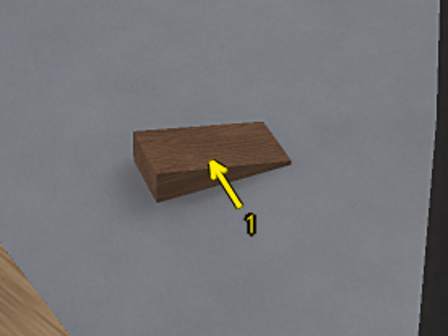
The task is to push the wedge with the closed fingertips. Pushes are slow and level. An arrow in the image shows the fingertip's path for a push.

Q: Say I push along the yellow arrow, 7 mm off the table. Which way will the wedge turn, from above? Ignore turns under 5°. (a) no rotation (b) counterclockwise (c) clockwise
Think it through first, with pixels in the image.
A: The push goes from (239, 205) to (212, 162).
In the image, it goes mostly up.
The center of mass is at (195, 157).
The push's line passes right of the center of mass.
Pushing up, right of the center of mass, turns it counterclockwise.
Answer: b
